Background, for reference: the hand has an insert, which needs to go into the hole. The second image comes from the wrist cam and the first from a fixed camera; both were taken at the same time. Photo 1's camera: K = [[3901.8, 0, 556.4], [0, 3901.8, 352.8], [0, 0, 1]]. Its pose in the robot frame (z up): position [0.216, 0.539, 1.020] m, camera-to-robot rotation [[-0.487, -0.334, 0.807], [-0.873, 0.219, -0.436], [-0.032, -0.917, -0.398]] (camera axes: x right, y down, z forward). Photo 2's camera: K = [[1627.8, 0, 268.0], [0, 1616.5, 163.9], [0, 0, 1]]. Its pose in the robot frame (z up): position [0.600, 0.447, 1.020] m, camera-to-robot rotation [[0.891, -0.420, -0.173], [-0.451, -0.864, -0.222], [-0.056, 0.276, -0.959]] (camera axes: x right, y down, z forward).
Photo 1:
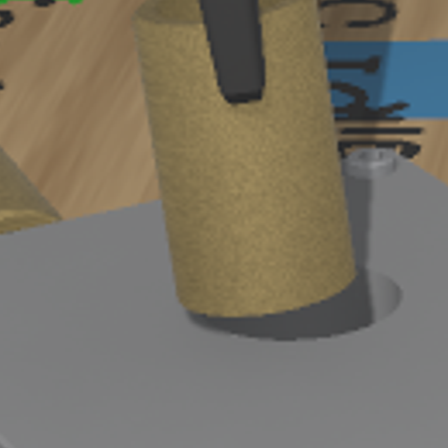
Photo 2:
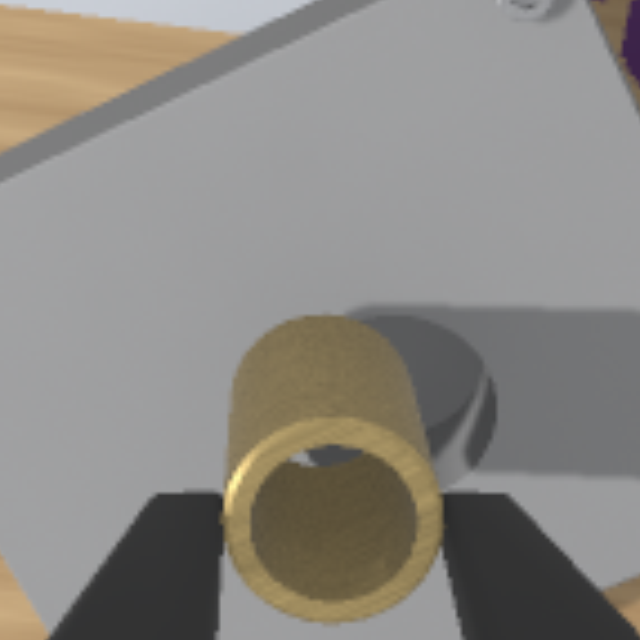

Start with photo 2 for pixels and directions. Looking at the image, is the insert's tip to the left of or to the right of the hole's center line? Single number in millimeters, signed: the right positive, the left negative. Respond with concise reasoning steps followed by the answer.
Tip at (321, 401), hole at (394, 409)
Gap along the axis ≈ 5.2 mm
Pushed straight in, it lands at (323, 381)
Its miss has a component of 71.7 px to the left
Scale that way ≈ 9.34 px/mm
Offset = 71.7 / 9.34 = 7.7 mm
Final answer: -7.7

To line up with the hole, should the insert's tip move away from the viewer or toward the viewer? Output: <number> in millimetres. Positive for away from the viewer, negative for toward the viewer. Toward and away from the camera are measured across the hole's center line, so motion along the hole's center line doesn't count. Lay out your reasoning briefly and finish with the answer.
Photo 2: tip at (321, 401), hole at (394, 409)
Photo 1: tip at (266, 284), hole at (300, 300)
Let g be the gap along the axis, d the offset away from photo 2's camera, and s the offset to the right in photo 2
s ≈ -7.7 mm
In photo 2 it looks -1.1 mm out along the axis: 0.42 g + 0.91 d + 0.05 s = -1.1
In photo 1 it looks 1.9 mm out along the axis: 0.92 g - 0.01 d + 0.38 s = 1.9
Solving: g = 5.2 mm, d = -3.2 mm
Final answer: 3.2

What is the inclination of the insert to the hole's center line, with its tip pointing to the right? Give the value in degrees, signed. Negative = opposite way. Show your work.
Tip at (321, 401)
30 mm back along its center line: (333, 518)
If it were straight, that would be at (313, 545)
The difference has a component of 19.7 px to the right
At about 11.61 px/mm, that's 19.7 / 11.61 = 1.7 mm
Its tail end leans asin(1.7 / 30) = 3° that way, so its tip points to the left
Final answer: -3

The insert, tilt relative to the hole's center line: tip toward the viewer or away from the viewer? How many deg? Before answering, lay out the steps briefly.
Tip at (321, 401)
30 mm back along its center line: (333, 518)
If it were straight, that would be at (313, 545)
The difference has a component of 26.2 px toward the viewer
At about 10.35 px/mm, that's 26.2 / 10.35 = 2.5 mm
Its tail end leans asin(2.5 / 30) = 5° that way, so its tip points away from the viewer
Final answer: 5° away
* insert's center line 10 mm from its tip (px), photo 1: (252, 194)
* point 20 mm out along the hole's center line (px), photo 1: (289, 125)
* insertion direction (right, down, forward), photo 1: [0.03, 0.92, 0.40]
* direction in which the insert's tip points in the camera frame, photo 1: [0.12, 0.93, 0.35]
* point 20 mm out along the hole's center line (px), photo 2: (398, 497)
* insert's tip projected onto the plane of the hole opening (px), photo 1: (269, 329)

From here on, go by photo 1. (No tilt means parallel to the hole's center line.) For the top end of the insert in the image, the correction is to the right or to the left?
right
